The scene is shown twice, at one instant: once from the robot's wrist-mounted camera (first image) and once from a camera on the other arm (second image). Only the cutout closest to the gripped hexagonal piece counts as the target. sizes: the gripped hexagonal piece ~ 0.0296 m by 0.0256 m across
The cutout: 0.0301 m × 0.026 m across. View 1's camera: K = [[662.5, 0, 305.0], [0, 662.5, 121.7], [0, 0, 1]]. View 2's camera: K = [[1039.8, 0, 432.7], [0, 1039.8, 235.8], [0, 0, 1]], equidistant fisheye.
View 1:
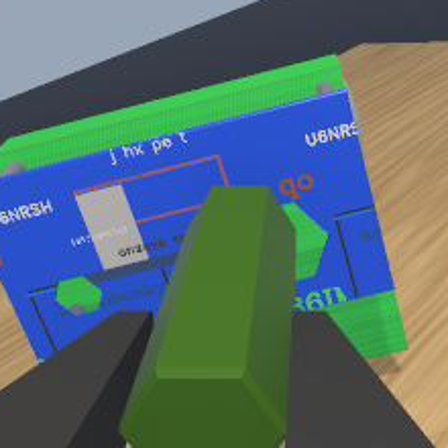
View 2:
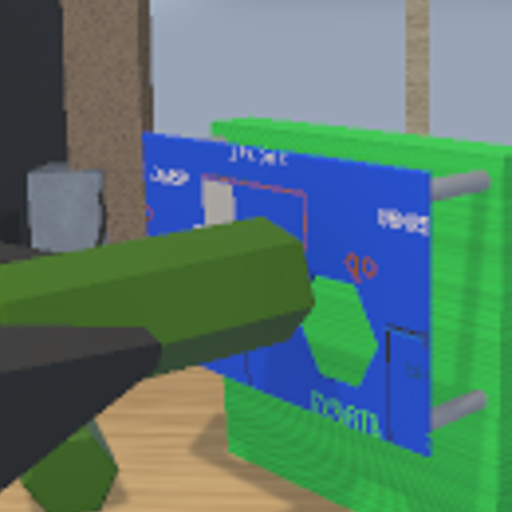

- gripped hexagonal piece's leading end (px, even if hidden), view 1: (242, 227)
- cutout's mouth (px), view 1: (279, 247)
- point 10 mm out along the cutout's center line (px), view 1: (279, 265)
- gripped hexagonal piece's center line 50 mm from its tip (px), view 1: (219, 346)
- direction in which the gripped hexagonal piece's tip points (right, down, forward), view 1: [0.00, -0.33, 0.94]
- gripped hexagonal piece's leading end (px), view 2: (279, 277)
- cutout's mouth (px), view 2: (333, 332)
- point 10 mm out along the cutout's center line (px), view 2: (302, 341)
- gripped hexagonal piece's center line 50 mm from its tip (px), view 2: (88, 321)
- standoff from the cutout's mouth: 10 mm
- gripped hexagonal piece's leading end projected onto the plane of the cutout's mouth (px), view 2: (313, 269)
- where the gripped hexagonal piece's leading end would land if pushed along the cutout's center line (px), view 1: (243, 210)

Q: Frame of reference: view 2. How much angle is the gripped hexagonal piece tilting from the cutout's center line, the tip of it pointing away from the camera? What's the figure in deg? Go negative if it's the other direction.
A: -3

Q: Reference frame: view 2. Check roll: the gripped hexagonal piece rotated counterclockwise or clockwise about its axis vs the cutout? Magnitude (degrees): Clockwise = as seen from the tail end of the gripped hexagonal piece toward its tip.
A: clockwise, 14°

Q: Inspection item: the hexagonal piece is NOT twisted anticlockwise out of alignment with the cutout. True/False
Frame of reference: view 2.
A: True

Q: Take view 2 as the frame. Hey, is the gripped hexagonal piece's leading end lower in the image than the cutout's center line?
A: no

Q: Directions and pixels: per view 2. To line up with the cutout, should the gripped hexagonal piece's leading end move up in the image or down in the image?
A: down

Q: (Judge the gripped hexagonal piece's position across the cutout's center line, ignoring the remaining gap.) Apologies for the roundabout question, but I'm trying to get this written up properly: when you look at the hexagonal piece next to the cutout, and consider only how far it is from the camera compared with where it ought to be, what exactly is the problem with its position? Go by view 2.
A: It's too far from the camera
